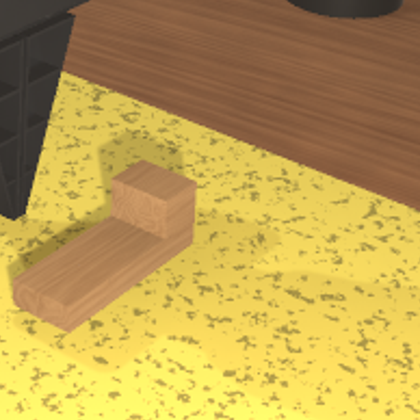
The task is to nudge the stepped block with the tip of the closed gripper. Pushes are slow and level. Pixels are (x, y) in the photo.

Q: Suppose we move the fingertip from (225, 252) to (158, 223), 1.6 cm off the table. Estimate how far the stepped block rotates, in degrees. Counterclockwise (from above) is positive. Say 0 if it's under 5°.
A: 16

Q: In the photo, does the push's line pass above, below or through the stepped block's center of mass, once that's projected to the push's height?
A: Above it

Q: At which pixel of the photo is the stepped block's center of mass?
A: (119, 243)

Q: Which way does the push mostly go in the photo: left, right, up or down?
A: left
